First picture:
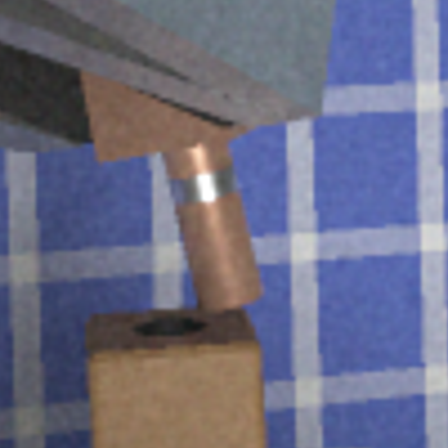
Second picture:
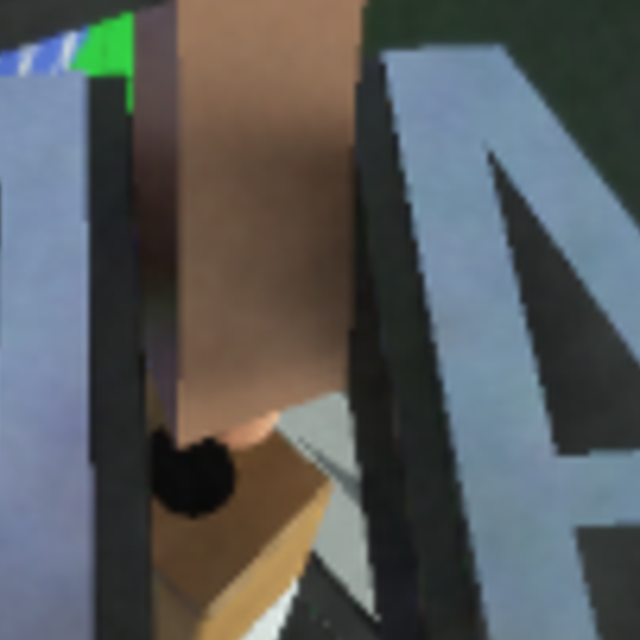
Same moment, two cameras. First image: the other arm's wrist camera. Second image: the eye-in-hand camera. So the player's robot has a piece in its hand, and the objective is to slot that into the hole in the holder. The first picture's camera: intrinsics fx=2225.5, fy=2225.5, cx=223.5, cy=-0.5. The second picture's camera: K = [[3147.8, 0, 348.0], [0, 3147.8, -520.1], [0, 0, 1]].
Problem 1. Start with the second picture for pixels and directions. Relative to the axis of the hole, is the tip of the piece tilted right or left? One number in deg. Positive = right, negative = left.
5
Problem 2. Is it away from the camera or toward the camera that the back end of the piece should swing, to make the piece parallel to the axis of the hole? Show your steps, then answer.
Tip at (239, 408)
30 mm back along its center line: (242, 160)
If it were straight, that would be at (342, 77)
The difference has a component of 102.2 px toward the camera
At about 22.66 px/mm, that's 102.2 / 22.66 = 4.5 mm
Its back end leans asin(4.5 / 30) = 9° that way, so its tip points away from the camera
=> Away
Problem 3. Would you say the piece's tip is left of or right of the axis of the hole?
Right
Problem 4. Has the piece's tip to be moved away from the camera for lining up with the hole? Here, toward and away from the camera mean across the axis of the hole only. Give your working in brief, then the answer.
The second picture: tip at (239, 408), hole at (191, 473)
The first picture: tip at (231, 301), hole at (170, 327)
Let g be the gap along the axis, d the offset away from the second picture's camera, and s the offset to the right in the second picture
s ≈ 1.2 mm
In the second picture it looks 3.4 mm out along the axis: 0.41 g + 0.91 d - 0.01 s = 3.4
In the first picture it looks 1.2 mm out along the axis: 0.98 g + 0.1 d - 0.2 s = 1.2
Solving: g = 1.1 mm, d = 3.2 mm
=> No
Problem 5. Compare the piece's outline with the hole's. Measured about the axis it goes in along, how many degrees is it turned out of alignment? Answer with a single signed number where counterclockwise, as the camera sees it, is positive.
-29 degrees
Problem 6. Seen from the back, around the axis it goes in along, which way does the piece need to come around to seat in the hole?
Counterclockwise
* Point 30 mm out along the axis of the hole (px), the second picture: (286, 152)
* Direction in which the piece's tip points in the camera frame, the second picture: [-0.03, 0.56, 0.83]
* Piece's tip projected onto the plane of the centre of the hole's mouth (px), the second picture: (236, 418)
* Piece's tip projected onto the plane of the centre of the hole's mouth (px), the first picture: (232, 321)
